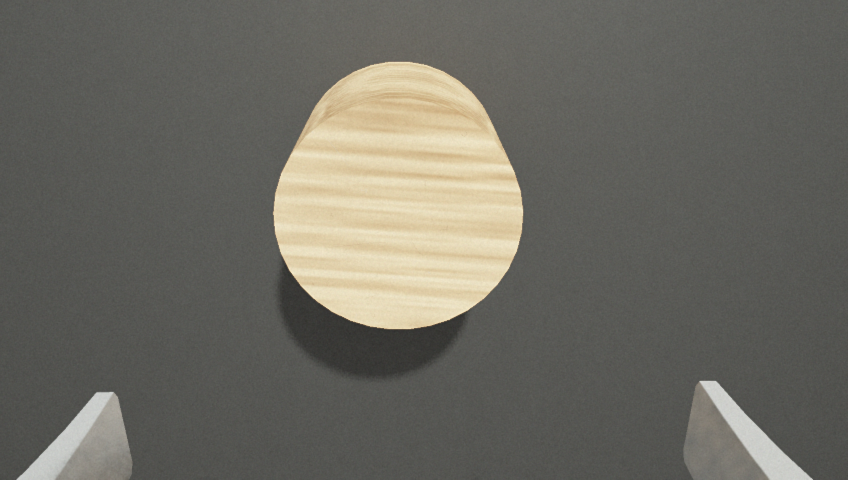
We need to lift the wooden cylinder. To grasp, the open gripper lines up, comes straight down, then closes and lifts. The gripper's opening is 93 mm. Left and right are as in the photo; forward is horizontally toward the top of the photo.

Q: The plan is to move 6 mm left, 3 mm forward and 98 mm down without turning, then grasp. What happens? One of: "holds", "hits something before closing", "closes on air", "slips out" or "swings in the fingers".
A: holds
